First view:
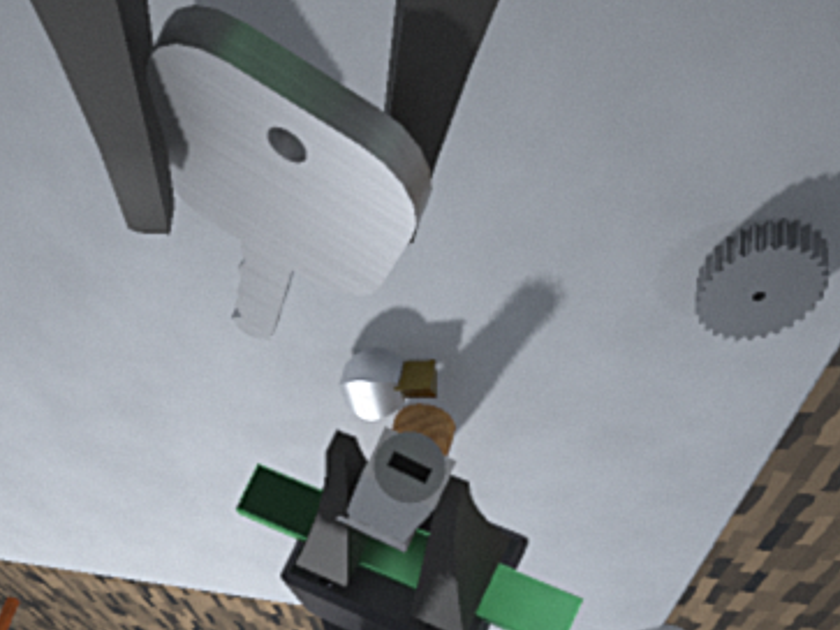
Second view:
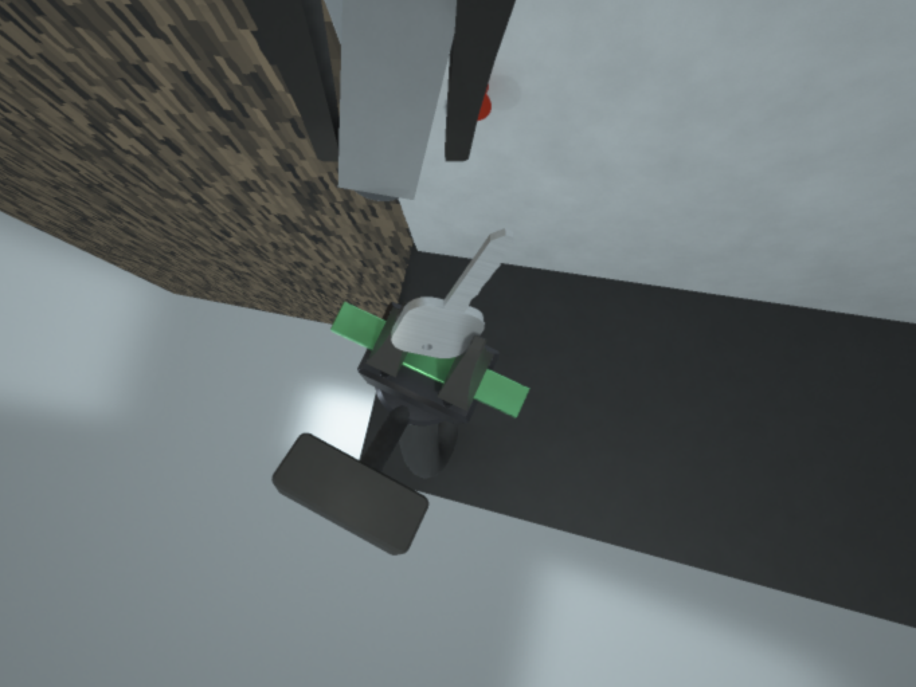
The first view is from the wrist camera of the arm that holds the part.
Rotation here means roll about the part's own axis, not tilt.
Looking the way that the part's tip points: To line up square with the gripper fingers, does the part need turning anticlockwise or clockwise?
Anticlockwise
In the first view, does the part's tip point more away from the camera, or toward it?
Away
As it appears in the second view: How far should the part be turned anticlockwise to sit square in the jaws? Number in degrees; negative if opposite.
-23
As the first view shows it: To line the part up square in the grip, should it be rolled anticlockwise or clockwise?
Anticlockwise
